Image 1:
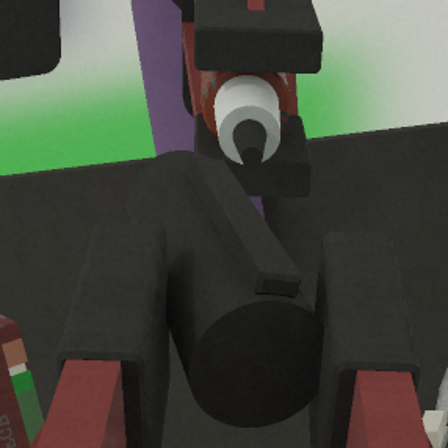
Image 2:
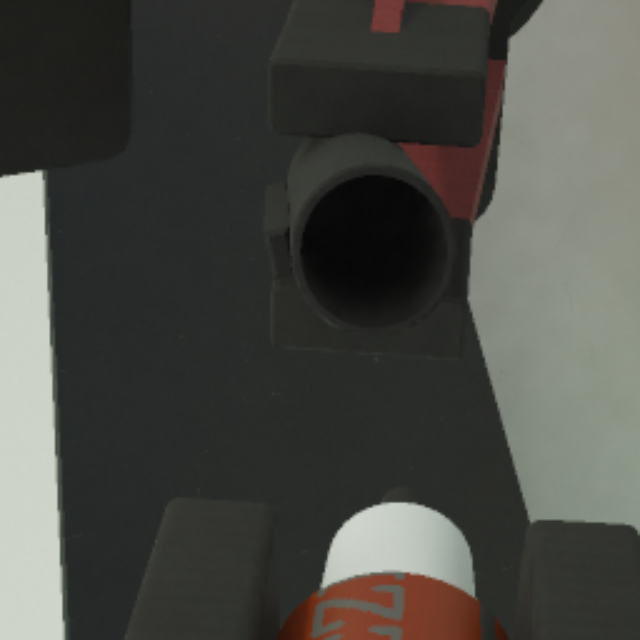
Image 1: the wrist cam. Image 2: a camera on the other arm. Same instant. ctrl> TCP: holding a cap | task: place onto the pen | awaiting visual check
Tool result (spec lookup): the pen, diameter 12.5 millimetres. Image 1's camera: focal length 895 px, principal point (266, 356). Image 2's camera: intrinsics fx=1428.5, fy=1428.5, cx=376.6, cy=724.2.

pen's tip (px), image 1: (251, 157)
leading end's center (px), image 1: (179, 200)
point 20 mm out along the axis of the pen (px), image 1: (257, 211)
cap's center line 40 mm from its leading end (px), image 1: (244, 332)
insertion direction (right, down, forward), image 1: [-0.06, -0.60, 0.80]
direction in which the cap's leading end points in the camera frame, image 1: [-0.26, -0.51, 0.82]
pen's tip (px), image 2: (403, 506)
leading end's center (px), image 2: (374, 253)
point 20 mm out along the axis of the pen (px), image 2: (410, 398)
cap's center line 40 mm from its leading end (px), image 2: (353, 195)
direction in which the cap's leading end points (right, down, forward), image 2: [0.06, 0.46, -0.89]
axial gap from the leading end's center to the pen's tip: 25 mm
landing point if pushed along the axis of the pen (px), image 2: (359, 369)
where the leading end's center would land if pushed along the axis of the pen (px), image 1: (182, 133)

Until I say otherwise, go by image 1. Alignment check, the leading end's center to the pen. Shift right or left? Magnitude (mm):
right, 12 mm

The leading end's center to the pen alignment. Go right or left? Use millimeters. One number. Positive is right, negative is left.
12

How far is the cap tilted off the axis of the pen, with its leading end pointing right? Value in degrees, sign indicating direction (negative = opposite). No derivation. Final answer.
-12

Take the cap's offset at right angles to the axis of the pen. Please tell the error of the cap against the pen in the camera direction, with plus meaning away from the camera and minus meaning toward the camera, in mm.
-5 mm

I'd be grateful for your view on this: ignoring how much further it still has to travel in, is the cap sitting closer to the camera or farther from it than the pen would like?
closer

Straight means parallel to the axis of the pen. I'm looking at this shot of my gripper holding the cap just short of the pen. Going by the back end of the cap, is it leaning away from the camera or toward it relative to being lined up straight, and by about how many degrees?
Toward the camera, 5°

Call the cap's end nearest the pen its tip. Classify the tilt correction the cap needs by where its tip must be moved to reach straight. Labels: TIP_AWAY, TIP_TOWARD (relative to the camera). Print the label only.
TIP_TOWARD
